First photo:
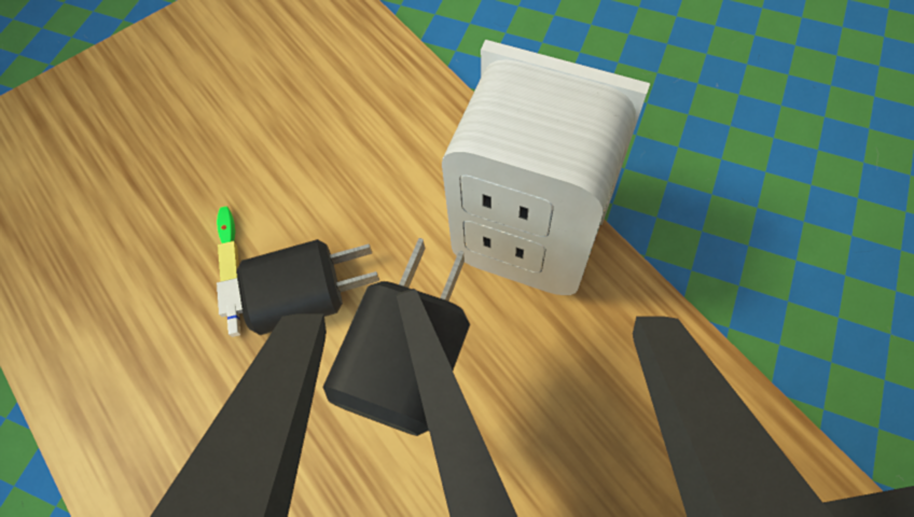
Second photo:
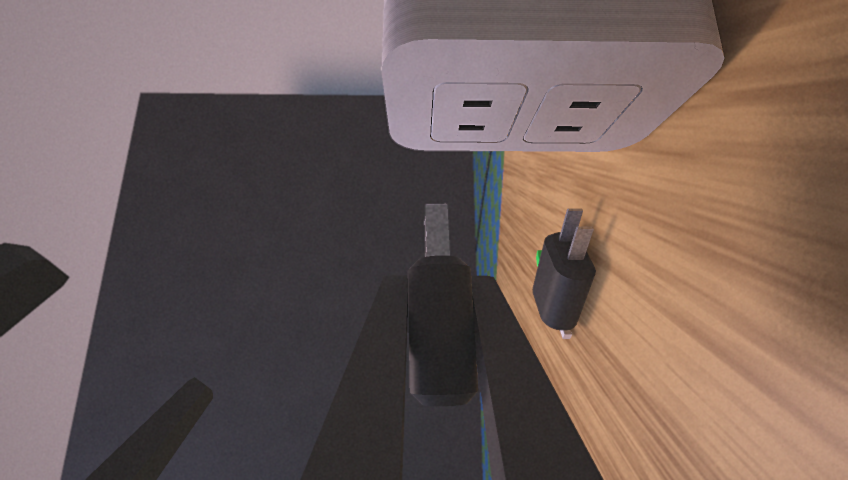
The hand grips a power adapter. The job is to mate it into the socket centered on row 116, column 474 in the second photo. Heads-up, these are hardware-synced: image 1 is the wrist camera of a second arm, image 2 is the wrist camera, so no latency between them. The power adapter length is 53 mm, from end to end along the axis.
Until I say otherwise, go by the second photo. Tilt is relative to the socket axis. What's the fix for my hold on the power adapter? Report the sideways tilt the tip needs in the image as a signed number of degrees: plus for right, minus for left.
1.9°
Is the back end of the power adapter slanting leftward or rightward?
It slants rightward.
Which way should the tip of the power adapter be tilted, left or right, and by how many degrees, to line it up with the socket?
Right, 1.9 degrees
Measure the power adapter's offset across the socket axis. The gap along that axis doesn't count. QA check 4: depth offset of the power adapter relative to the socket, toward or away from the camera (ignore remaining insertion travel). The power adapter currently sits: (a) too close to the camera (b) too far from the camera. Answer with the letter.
b
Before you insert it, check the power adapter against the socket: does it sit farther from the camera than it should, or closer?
Farther
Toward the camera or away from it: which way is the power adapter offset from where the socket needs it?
Away
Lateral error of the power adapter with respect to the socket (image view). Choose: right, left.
Left
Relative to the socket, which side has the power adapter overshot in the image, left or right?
Left
